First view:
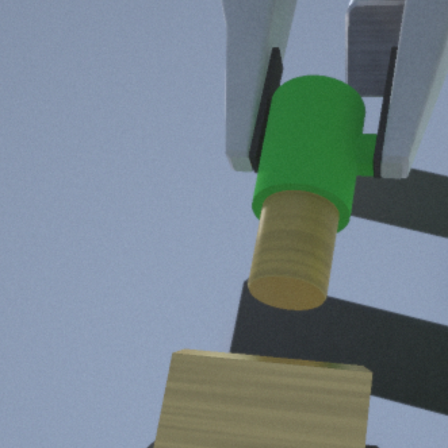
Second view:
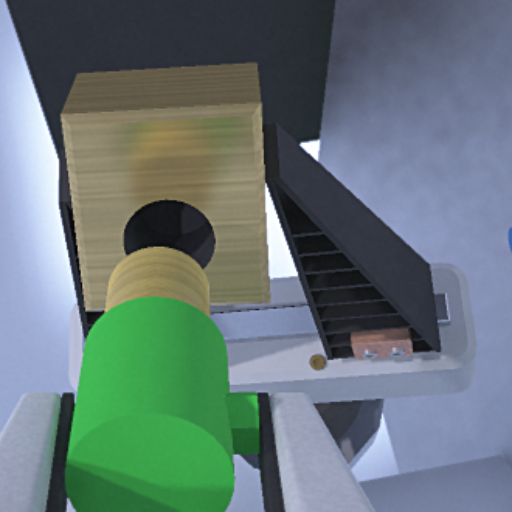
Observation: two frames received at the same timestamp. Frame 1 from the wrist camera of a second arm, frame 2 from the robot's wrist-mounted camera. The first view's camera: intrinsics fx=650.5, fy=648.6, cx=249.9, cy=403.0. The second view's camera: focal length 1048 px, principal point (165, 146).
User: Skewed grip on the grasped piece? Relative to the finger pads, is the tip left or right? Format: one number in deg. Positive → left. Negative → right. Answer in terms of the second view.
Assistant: -1
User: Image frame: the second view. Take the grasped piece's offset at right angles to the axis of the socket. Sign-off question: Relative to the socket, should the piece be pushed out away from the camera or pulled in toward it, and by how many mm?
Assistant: Out away from the camera, 1.7 mm
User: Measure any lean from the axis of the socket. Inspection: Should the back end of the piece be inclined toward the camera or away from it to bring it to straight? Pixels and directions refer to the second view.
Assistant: The back end should be inclined 2° toward the camera.
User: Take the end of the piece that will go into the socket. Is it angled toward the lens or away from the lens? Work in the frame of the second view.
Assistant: Toward the lens
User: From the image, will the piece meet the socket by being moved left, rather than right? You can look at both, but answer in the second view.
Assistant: No
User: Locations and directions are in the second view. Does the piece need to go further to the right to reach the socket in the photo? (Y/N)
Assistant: Y
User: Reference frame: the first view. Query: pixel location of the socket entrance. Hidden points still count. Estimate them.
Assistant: (275, 381)
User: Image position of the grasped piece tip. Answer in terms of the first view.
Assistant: (286, 294)
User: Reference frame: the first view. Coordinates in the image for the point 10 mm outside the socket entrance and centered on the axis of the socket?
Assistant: (282, 339)
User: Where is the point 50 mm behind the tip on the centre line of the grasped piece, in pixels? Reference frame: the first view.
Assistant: (318, 110)
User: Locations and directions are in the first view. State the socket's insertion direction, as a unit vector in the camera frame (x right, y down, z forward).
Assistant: [-0.15, 0.95, -0.28]
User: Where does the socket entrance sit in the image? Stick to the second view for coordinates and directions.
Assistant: (169, 241)
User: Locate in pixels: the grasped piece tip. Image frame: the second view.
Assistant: (158, 288)
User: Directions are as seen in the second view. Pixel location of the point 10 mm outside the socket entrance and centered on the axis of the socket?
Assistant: (166, 265)
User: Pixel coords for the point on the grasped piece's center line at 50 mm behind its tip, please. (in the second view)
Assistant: (149, 481)
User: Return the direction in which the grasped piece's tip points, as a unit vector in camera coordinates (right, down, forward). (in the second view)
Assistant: [0.02, -0.41, 0.91]
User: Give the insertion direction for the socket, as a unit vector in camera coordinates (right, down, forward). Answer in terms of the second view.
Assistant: [0.05, -0.38, 0.92]
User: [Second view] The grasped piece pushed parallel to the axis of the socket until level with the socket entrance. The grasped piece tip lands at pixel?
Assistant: (164, 233)
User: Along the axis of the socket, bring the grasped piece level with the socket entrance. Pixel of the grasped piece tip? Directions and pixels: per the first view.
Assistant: (273, 384)
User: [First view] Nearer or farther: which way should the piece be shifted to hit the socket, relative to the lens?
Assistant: Nearer
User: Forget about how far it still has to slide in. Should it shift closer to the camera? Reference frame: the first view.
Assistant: Yes
